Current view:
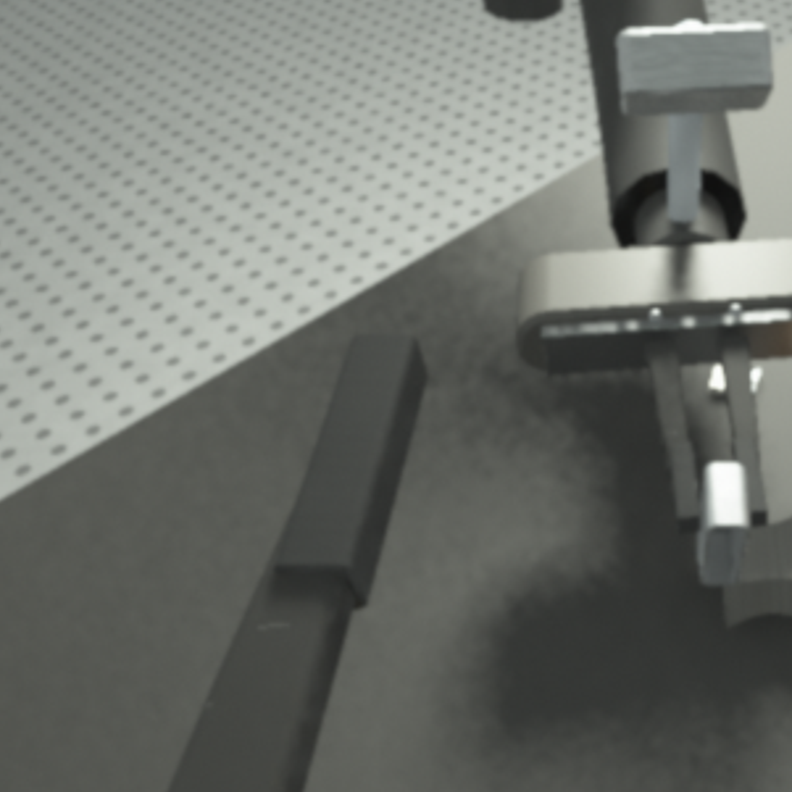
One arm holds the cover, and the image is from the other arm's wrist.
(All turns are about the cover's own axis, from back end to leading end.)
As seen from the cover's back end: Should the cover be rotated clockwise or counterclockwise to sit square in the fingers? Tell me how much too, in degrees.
5 deg clockwise
